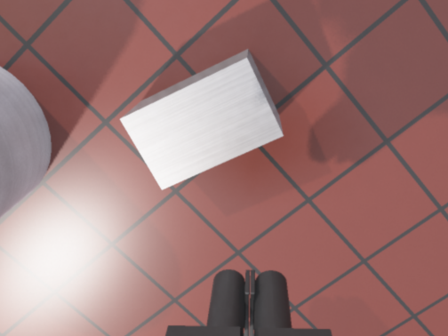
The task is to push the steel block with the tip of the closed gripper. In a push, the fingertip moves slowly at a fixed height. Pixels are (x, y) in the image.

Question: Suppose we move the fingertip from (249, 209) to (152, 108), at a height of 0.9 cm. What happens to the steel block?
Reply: It slides, and turns clockwise by about 30° (seen from above).
